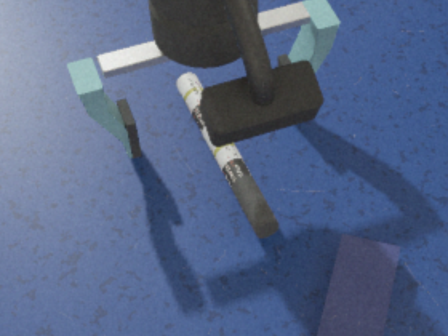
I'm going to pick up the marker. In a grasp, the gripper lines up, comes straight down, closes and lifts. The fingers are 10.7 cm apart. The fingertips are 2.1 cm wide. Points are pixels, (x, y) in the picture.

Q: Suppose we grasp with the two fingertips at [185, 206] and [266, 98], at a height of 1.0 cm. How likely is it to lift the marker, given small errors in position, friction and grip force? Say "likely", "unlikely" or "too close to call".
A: too close to call
